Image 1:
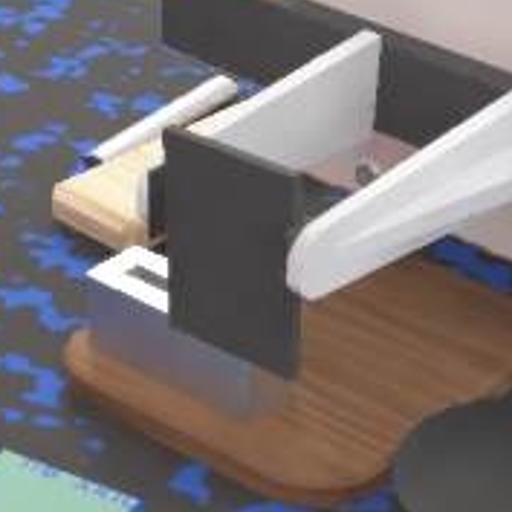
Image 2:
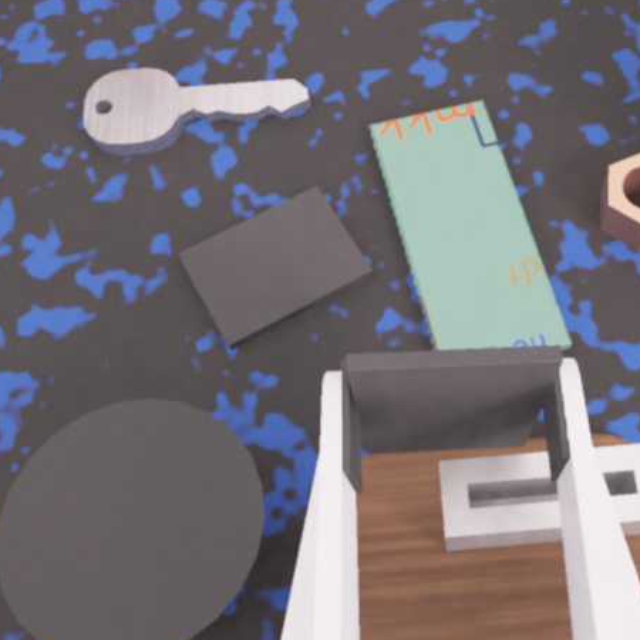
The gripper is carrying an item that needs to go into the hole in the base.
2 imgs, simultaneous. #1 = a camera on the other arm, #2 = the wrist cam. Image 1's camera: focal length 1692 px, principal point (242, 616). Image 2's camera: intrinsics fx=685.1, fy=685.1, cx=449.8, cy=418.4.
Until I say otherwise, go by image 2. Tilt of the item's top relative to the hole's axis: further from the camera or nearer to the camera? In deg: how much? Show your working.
If it were straight, the item would be seen about 17° from end-on
It's seen about 18° from end-on
Its top leans 18 - 17 = 1° further from the camera, so its lower end points nearer to the camera
Answer: 1° further
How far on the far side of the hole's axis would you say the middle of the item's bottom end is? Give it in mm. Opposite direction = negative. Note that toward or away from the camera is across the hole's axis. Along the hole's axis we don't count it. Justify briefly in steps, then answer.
Image 2: lower end at (446, 444), hole at (552, 489)
Image 1: lower end at (232, 351), hole at (190, 296)
Let g be the gap along the axis, d the offset away from image 2's camera, and s the offset to the right in image 2
s ≈ -17.3 mm
In image 2 it looks -2.3 mm out along the axis: 0.27 g + 0.92 d + 0.29 s = -2.3
In image 1 it looks -7.9 mm out along the axis: 0.85 g - 0.26 d + 0.45 s = -7.9
Solving: g = 0.7 mm, d = 2.7 mm
Answer: 2.7
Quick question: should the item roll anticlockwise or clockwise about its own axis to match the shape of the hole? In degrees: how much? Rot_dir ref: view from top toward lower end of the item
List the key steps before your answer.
Across its lower end, its midline runs from (368, 448) to (523, 440)
Matched to the hole, that would run from (368, 450) to (523, 438)
So it's rolled about 1° clockwise
Answer: 1° anticlockwise
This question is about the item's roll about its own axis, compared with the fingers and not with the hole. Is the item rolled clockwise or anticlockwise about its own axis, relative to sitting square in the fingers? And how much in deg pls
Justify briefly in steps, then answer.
Across its lower end, its midline runs from (368, 448) to (523, 440)
Square in the fingers, that would run from (368, 448) to (523, 440)
So it's rolled about 0°
Answer: 0°
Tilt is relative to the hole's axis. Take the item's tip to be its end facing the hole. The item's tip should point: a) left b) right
b
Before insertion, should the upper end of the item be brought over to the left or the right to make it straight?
left
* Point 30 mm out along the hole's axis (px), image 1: (192, 115)
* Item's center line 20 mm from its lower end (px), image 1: (232, 229)
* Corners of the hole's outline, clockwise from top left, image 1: (121, 272), (137, 263), (262, 321), (246, 331)
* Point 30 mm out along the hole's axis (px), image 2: (589, 425)
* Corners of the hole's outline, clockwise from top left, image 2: (466, 483), (634, 469), (638, 494), (469, 508)
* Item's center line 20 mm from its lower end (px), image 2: (451, 396)
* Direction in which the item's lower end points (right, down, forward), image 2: [-0.03, 0.34, 0.94]
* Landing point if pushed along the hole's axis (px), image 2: (446, 445)
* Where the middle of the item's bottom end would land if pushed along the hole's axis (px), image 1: (232, 354)
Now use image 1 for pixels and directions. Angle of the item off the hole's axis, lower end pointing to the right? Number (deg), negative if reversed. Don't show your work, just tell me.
2
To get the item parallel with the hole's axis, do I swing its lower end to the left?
Yes
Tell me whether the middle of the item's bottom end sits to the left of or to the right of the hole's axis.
Right
